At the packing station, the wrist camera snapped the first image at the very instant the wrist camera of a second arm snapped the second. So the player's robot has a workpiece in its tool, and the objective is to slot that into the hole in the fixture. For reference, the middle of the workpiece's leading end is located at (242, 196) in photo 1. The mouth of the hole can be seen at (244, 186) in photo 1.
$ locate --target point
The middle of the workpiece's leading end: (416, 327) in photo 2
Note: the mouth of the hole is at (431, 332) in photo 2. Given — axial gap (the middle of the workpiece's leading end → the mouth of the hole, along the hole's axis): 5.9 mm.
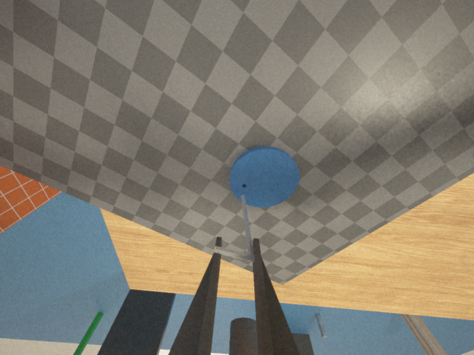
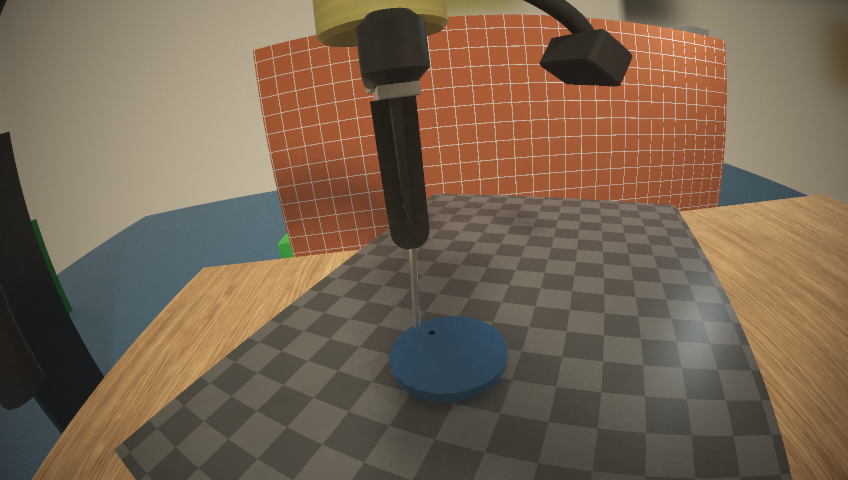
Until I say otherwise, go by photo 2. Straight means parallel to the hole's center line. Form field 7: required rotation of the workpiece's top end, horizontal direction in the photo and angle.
Left, 4°
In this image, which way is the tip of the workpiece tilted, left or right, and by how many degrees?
Left, 4 degrees
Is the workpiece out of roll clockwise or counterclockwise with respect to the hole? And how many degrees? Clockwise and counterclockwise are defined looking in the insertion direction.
Can't tell exactly from this view: somewhere between 56° clockwise and 1° clockwise. I'd look again from closer, or from another side.
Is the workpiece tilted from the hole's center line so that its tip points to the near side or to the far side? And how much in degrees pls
3° to the far side
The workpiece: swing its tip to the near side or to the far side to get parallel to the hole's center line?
Near side
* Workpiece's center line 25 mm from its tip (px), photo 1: (244, 211)
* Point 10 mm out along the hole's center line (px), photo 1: (244, 191)
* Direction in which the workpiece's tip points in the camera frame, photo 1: [-0.05, -0.47, 0.88]
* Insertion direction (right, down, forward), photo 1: [0.02, -0.53, 0.85]
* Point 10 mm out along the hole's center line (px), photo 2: (430, 320)
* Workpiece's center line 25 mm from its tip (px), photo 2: (415, 295)
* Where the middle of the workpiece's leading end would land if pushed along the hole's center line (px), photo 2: (417, 334)
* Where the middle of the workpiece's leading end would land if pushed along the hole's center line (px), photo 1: (242, 192)
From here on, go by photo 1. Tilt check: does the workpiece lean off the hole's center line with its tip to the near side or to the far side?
Far side
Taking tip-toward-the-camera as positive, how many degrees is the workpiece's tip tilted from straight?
-4 degrees
